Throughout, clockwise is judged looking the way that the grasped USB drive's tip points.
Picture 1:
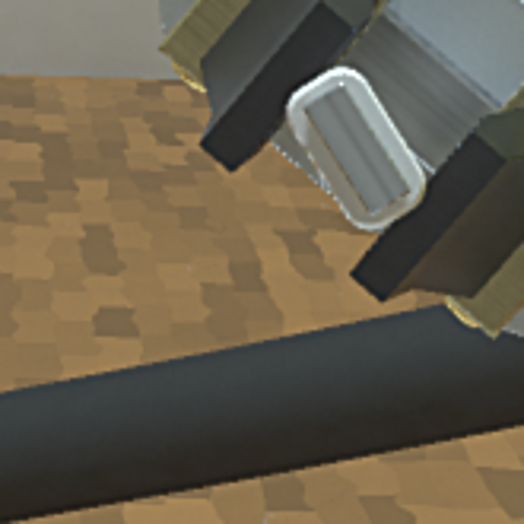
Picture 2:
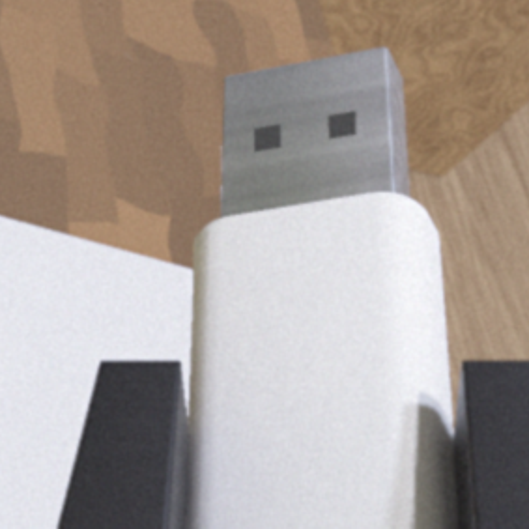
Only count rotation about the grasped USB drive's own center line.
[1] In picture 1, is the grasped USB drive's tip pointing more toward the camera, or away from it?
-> Toward
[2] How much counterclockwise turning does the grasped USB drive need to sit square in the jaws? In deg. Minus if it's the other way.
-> -17
